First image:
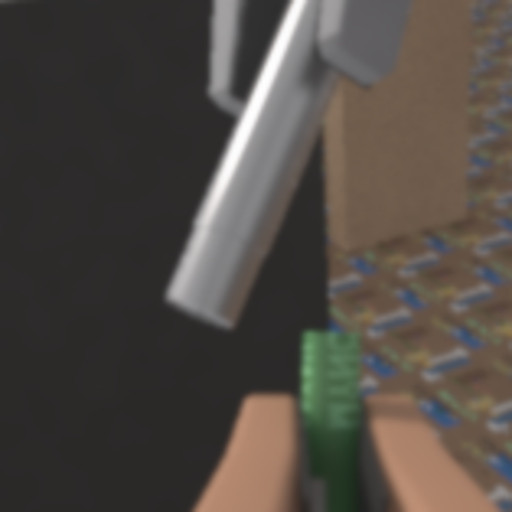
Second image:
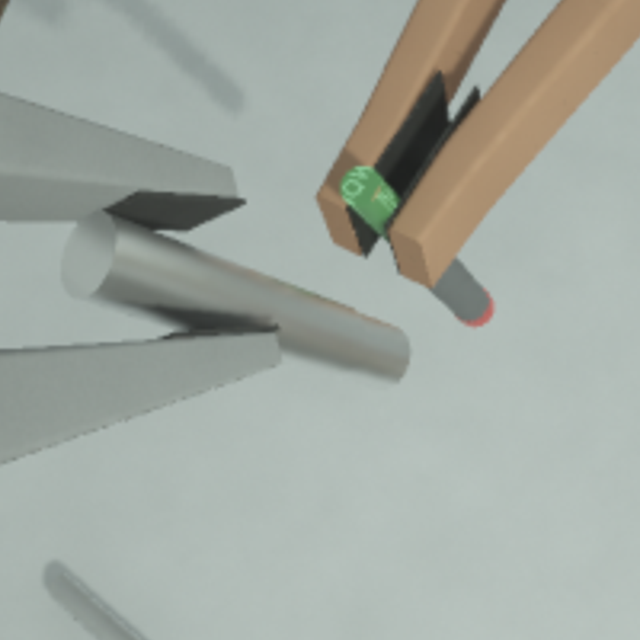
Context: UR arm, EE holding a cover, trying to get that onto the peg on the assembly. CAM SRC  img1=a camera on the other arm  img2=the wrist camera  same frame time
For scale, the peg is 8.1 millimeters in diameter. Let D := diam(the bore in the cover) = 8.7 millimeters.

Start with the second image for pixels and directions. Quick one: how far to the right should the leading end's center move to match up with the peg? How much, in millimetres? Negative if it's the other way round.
-6.9
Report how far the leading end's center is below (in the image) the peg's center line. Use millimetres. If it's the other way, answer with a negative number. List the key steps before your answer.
Leading end at [385, 358], peg at [360, 186]
Gap along the axis ≈ 2.4 mm
Pushed straight on, it lands at [388, 360]
Its miss has a component of 175.8 px toward the bottom of the picture
Scale that way ≈ 5.26 px/mm
Offset = 175.8 / 5.26 = 33.4 mm
=> 33.4
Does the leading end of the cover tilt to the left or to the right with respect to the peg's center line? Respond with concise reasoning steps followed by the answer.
Leading end at [385, 358]
50 mm back along its center line: [177, 286]
If it were straight, that would be at [288, 295]
The difference has a component of 123.7 px to the left
At about 6.29 px/mm, that's 123.7 / 6.29 = 19.7 mm
Its rear end leans asin(19.7 / 50) = 23° that way, so its leading end points to the right
=> Right
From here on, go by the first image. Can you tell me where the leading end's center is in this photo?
[198, 314]
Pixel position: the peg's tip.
[332, 332]
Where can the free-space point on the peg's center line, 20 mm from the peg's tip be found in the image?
[334, 190]
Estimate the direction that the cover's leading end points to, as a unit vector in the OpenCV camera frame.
[-0.39, 0.92, -0.06]
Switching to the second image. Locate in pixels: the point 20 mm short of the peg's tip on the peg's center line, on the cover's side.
[327, 150]
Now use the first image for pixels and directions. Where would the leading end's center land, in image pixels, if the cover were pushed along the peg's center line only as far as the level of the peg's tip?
[198, 329]
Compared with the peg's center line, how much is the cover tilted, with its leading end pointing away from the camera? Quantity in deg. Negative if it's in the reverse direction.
-7
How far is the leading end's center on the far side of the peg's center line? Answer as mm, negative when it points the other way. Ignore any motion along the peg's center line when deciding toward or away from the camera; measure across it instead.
27.3
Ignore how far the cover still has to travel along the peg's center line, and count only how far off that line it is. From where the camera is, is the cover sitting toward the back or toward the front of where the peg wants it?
back
